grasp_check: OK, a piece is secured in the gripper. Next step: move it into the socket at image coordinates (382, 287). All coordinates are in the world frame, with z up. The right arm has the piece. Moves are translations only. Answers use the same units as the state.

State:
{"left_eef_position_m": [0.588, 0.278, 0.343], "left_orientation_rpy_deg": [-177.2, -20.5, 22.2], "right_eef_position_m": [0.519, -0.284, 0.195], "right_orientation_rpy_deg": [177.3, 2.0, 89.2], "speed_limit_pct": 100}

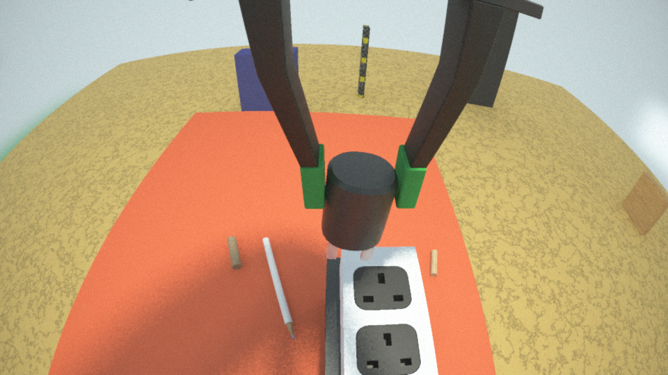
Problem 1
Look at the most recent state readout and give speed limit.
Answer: 100%
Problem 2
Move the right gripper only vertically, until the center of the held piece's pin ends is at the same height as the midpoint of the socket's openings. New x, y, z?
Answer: [0.519, -0.284, 0.163]
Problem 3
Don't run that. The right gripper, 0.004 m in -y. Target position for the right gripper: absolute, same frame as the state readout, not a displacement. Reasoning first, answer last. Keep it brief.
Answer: Now at [0.519, -0.284, 0.195]
Move by [0.000, -0.004, 0.000]
x: 0.519 + 0.000 = 0.519
y: -0.284 - 0.004 = -0.288
z: 0.195 + 0.000 = 0.195
=> [0.519, -0.288, 0.195]
